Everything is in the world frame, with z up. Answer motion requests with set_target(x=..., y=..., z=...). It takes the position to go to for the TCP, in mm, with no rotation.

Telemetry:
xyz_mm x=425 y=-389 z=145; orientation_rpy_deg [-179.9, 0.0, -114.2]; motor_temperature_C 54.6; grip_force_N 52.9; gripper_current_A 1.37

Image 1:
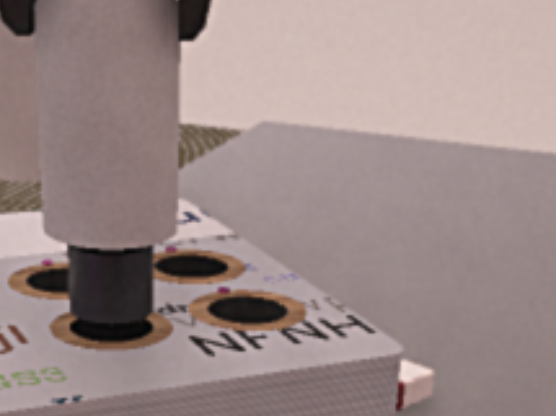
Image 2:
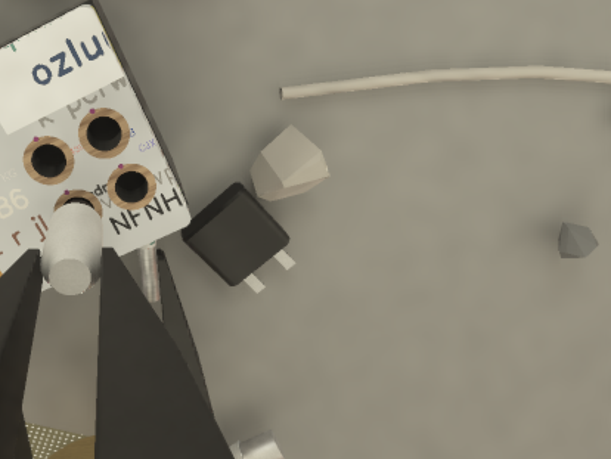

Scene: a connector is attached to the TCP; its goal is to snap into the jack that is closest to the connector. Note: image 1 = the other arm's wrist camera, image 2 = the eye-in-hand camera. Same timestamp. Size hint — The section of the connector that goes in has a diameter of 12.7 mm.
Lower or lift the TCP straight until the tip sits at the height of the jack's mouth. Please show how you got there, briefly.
Now at x=425 y=-389 z=145
Move by x=0 y=0 z=-1
x: 425 + 0 = 425
y: -389 + 0 = -389
z: 145 - 1 = 144
=> set_target(x=425, y=-389, z=144)
